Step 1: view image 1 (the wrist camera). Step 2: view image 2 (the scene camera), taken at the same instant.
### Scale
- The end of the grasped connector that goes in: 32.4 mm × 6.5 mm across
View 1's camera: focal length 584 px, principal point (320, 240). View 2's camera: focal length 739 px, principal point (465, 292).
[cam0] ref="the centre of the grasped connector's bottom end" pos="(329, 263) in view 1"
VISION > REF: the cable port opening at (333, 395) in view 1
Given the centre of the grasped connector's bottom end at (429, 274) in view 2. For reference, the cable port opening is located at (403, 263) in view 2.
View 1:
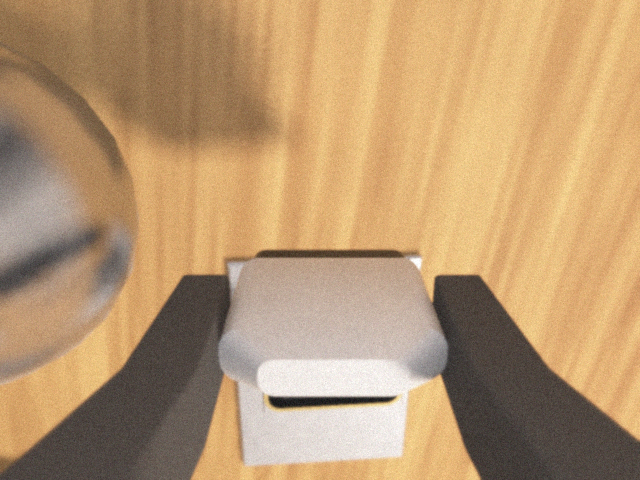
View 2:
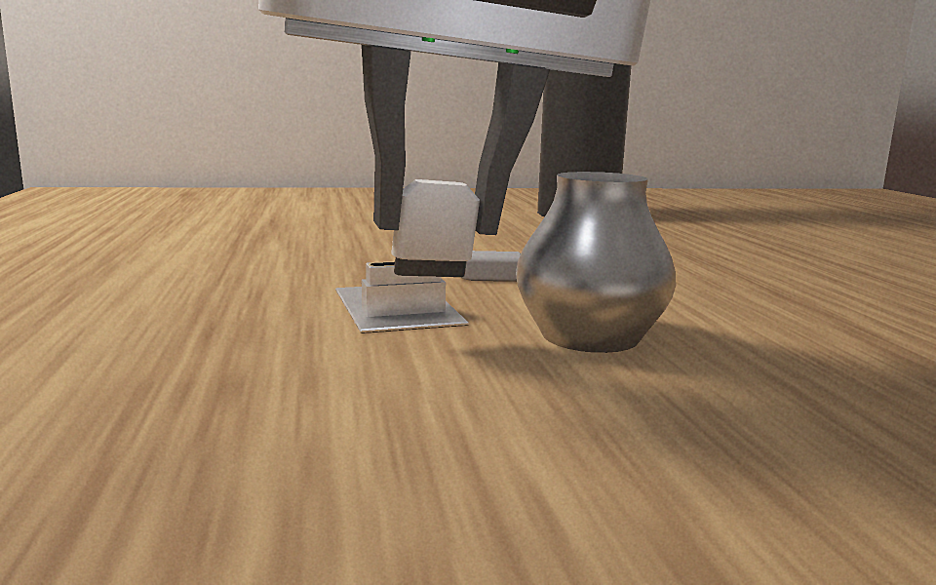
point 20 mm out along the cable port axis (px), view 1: (342, 457)
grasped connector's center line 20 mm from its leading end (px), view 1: (331, 308)
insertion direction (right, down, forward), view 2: [-0.03, 0.96, 0.26]

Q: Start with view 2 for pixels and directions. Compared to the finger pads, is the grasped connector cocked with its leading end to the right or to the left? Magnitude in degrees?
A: 0 degrees

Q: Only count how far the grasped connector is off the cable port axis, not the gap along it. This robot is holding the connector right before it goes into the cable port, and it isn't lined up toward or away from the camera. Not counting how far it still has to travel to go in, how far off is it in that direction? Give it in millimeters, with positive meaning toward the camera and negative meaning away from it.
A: +39.2 mm
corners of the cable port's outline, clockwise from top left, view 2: (369, 263), (433, 260), (437, 263), (372, 266)
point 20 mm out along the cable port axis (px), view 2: (403, 223)
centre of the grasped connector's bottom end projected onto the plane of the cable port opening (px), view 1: (327, 253)

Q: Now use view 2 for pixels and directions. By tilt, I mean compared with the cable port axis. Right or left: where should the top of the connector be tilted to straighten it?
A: left

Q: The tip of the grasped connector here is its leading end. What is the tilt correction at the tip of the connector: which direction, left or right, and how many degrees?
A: Right, 6°

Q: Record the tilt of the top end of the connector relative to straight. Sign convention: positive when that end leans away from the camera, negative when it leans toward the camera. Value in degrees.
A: -4°

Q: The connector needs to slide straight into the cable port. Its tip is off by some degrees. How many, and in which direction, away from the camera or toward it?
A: 4 degrees, away from the camera.
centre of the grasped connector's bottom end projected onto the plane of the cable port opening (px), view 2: (429, 283)
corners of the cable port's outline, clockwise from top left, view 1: (267, 387), (399, 380), (397, 402), (268, 409)
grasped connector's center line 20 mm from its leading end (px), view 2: (435, 231)
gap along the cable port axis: 0.0043 m
